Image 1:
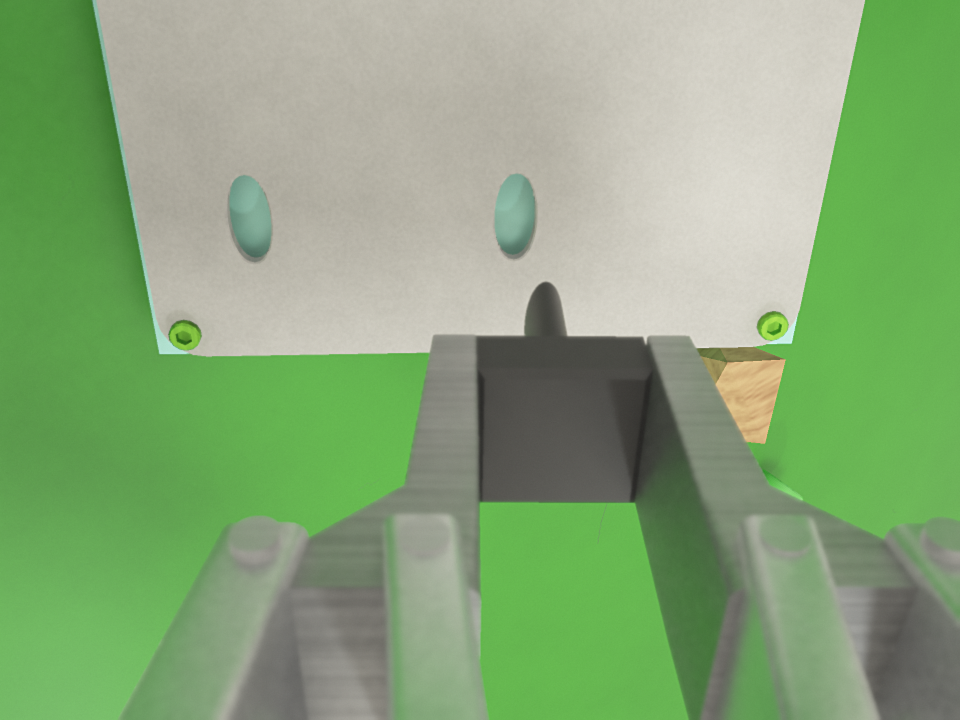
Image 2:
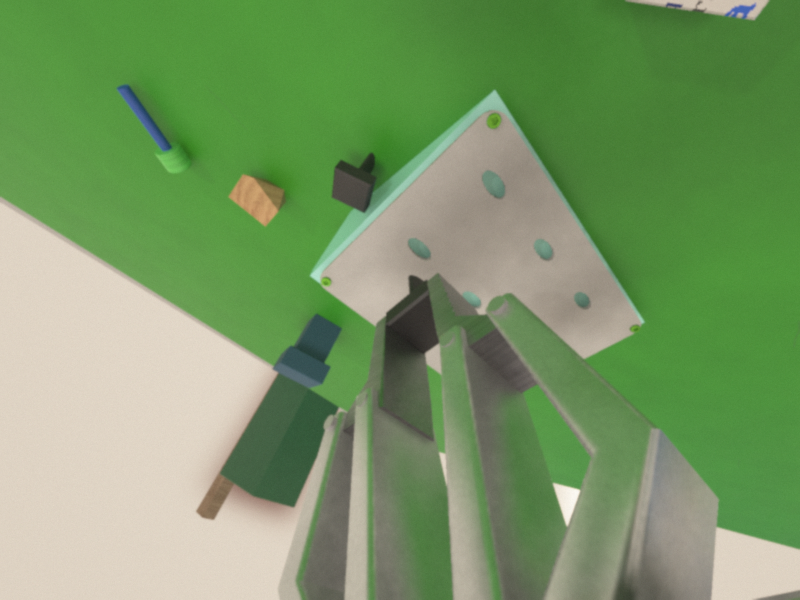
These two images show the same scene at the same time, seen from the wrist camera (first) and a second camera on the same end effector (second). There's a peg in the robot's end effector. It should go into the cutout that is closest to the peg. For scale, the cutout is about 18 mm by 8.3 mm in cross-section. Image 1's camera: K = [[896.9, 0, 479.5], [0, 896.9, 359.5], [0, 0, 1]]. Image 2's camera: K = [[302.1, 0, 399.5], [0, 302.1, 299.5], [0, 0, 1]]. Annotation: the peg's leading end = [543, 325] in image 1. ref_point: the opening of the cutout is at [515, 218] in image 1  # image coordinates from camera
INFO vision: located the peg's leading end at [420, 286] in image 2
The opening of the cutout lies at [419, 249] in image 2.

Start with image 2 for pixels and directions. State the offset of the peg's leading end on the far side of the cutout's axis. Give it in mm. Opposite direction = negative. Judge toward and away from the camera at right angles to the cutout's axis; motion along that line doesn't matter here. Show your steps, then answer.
Image 2: tip at [420, 286], cutout at [419, 249]
Image 1: tip at [543, 325], cutout at [515, 218]
Let g be the gap along the axis, d the offset away from image 2's camera, and s the offset to the right in image 2
s ≈ -2.1 mm
In image 2 it looks 17.0 mm out along the axis: 0.45 g + 0.89 d + 0.01 s = 17.0
In image 1 it looks 17.5 mm out along the axis: 0.37 g - 0.59 d - 0.72 s = 17.5
Solving: g = 40.8 mm, d = -1.5 mm
So: -1.5

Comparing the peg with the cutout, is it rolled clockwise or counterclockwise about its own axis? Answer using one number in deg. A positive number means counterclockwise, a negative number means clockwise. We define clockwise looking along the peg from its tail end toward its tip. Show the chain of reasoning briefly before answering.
Across its tip, its midline runs from [415, 290] to [425, 282]
Matched to the cutout, that would run from [415, 290] to [425, 282]
So it's rolled about 0°
So: 0

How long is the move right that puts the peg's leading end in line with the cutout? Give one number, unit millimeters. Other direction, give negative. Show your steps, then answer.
Tip at [420, 286], cutout at [419, 249]
Gap along the axis ≈ 41.0 mm
Pushed straight in, it lands at [415, 247]
Its miss has a component of 3.7 px left
Scale that way ≈ 1.73 px/mm
Offset = 3.7 / 1.73 = 2.1 mm
So: 2.1

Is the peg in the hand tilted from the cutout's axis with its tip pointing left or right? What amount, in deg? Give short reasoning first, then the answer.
Tip at [420, 286]
30 mm back along its center line: [425, 325]
If it were straight, that would be at [425, 328]
The difference has a component of 0.8 px right
At about 2.58 px/mm, that's 0.8 / 2.58 = 0.3 mm
Its tail end leans asin(0.3 / 30) = 1° that way, so its tip points left
So: 1 degree left

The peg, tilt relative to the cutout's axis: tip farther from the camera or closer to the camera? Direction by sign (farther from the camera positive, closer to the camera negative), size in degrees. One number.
4

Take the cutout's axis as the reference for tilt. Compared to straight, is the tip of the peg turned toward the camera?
No

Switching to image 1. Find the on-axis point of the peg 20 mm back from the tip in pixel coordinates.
[553, 397]

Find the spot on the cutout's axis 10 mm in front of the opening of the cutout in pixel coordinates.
[520, 237]

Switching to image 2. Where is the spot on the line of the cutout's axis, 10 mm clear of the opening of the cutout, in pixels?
[420, 257]

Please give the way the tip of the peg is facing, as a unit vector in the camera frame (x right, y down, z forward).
[-0.01, -0.54, 0.84]

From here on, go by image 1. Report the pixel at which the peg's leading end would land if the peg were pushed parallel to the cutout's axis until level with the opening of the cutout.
[519, 229]
